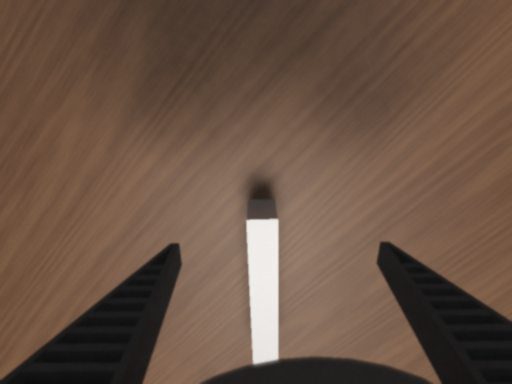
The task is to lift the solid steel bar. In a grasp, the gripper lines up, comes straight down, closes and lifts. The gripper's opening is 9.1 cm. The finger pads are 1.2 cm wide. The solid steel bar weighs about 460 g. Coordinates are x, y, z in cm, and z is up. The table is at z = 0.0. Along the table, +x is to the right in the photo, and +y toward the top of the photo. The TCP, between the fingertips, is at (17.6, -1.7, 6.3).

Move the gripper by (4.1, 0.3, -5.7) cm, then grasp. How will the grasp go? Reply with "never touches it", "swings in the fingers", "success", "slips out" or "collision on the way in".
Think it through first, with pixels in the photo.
Open fingertips: (265, 196) and (412, 195)
Their height above the table: 0.6 cm
Way in: a finger hits the solid steel bar at (266, 222).
Answer: collision on the way in

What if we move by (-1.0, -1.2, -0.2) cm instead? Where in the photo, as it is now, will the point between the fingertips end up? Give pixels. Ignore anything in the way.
(258, 272)

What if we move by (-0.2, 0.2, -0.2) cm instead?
(274, 247)

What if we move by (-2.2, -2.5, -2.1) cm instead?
(234, 269)
